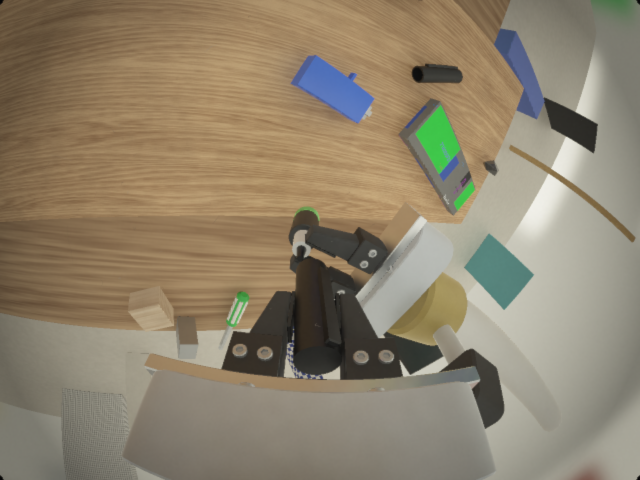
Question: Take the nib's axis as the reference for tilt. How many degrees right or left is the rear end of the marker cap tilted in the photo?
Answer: 4° right.
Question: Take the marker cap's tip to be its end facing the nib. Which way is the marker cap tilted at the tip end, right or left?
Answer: Left
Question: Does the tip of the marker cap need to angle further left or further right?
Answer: Further right
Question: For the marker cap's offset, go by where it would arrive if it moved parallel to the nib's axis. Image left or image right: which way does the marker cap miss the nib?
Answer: Image right
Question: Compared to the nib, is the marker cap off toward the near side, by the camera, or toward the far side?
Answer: Toward the far side, 3.7 mm.
